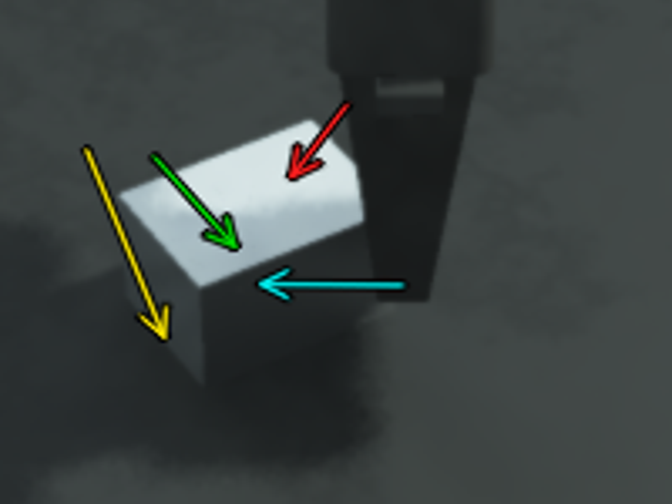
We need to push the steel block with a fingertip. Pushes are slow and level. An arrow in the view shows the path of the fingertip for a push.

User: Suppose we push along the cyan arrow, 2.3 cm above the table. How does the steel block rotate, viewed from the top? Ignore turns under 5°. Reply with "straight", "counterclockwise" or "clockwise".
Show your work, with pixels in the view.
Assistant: The push goes from (403, 285) to (261, 284).
In the view, it goes mostly left.
The center of mass is at (258, 253). Projected to the push's height, it's at (257, 235).
The push's line passes below the center of mass.
Pushing left, below the center of mass, turns it clockwise.
Answer: clockwise
